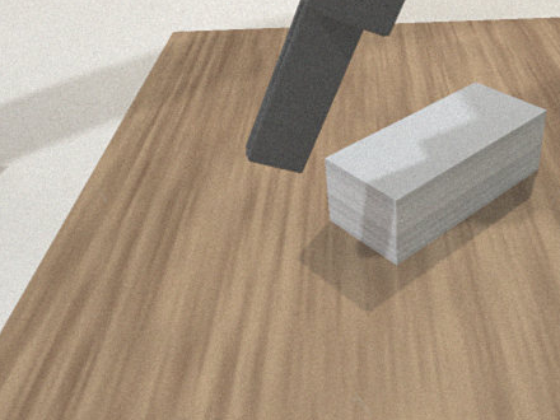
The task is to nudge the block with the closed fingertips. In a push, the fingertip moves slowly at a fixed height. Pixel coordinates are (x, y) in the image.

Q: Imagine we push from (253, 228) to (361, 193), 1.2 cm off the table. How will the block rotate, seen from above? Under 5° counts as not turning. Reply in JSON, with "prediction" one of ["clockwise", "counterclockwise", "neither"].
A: {"prediction": "neither"}

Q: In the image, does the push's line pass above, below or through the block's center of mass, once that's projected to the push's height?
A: Through it
